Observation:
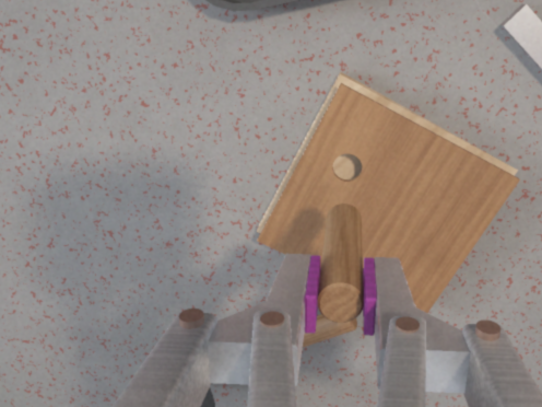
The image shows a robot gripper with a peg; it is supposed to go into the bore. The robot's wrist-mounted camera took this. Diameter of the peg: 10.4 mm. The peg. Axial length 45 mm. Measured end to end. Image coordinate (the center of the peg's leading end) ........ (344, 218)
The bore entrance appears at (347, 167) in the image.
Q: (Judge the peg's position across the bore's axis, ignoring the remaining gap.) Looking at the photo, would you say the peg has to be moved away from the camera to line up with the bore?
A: No
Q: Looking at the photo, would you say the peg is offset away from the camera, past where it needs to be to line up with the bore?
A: Yes
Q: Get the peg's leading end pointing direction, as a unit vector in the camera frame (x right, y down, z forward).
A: [0.01, -0.36, 0.93]
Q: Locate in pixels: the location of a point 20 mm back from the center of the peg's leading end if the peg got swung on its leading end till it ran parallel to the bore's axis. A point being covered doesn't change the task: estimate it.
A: (342, 250)
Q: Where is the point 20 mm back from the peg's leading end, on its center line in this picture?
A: (342, 250)
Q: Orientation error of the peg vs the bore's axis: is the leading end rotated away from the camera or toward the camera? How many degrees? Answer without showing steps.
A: 0°
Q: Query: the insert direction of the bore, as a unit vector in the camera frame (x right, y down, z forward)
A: [0.01, -0.36, 0.93]
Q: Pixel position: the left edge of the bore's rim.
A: (332, 167)
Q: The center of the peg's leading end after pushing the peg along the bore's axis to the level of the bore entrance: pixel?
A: (345, 173)
